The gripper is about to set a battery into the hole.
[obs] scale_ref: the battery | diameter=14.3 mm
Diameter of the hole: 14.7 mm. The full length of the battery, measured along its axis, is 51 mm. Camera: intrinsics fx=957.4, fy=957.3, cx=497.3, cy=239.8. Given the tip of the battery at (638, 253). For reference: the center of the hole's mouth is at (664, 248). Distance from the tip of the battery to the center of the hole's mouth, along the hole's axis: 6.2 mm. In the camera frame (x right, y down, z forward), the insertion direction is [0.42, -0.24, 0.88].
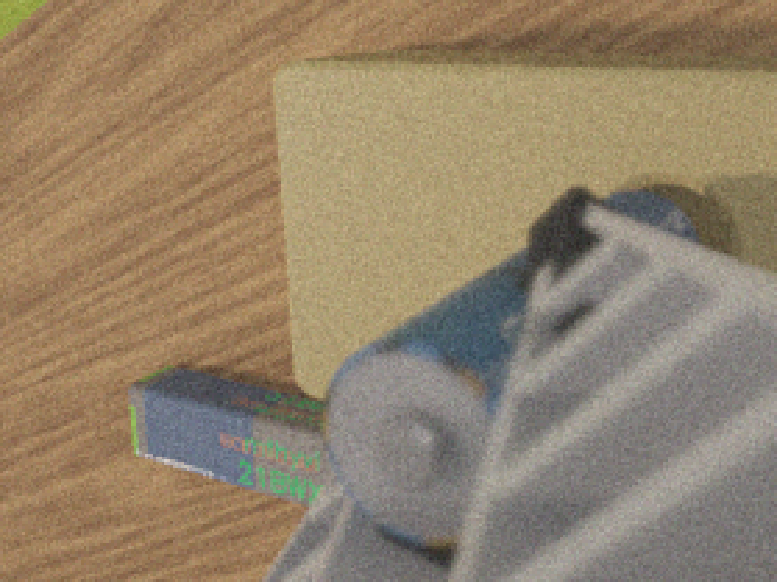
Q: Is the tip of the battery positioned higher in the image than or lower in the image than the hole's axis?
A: higher
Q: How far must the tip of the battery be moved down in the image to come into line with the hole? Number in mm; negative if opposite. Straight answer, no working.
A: 0.9
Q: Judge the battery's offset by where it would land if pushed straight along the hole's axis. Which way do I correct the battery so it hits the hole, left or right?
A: right
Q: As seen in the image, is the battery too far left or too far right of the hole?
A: Too far left
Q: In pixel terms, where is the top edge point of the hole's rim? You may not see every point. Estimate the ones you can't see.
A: (667, 186)
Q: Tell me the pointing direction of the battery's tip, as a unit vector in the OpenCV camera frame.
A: [0.42, -0.24, 0.88]
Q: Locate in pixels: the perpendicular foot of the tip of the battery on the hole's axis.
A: (649, 262)
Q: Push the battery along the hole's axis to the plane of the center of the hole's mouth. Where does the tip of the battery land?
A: (653, 239)
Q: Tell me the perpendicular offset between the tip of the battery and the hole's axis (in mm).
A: 1.6
